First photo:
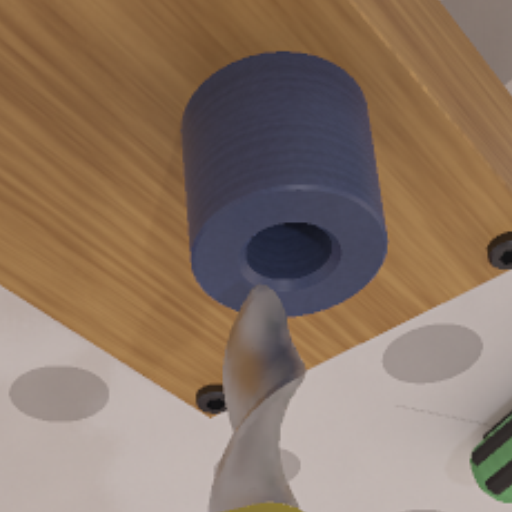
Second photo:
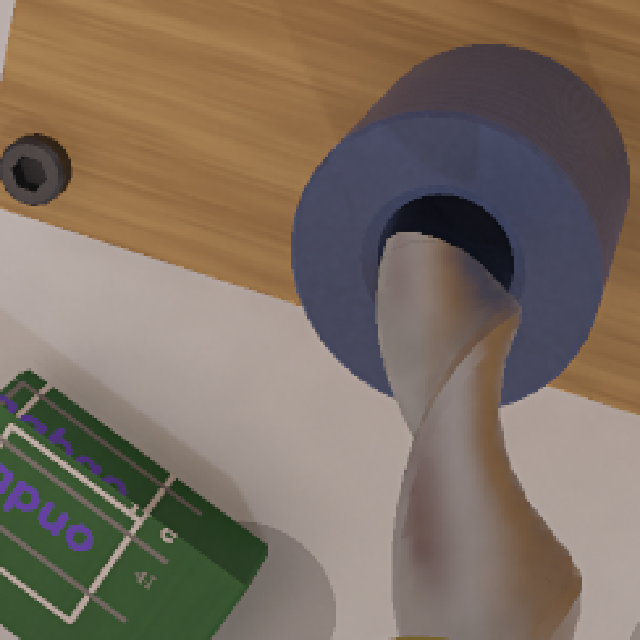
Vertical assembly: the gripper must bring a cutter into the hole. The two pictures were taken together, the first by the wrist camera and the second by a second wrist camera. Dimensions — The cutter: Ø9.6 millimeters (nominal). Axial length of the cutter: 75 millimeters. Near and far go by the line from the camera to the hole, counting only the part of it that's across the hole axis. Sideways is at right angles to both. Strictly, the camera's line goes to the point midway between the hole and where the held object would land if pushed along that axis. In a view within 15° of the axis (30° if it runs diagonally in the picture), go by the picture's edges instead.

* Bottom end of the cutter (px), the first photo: (268, 317)
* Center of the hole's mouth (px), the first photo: (289, 258)
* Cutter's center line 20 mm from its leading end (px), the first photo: (260, 426)
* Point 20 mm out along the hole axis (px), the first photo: (305, 397)
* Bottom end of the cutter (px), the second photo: (443, 272)
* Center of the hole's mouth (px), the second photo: (442, 265)
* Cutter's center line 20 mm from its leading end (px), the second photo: (469, 463)
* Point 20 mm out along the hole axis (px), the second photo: (370, 390)
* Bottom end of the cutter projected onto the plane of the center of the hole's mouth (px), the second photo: (466, 231)
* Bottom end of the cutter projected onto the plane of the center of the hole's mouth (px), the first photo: (263, 265)

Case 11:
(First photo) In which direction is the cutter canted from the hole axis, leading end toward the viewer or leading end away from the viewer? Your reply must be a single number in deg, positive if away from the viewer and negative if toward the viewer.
18

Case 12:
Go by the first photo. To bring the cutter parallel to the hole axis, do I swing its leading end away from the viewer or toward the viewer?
Toward

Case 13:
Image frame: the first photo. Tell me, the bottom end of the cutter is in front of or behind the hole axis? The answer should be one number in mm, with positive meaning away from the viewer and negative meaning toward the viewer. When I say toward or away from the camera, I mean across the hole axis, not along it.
1

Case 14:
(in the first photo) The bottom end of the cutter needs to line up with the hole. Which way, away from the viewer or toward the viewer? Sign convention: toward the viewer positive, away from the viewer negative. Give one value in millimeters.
1

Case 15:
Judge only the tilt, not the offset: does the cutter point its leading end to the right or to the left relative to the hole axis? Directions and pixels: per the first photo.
Right

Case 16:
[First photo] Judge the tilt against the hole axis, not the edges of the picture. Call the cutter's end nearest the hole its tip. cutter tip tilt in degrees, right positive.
6
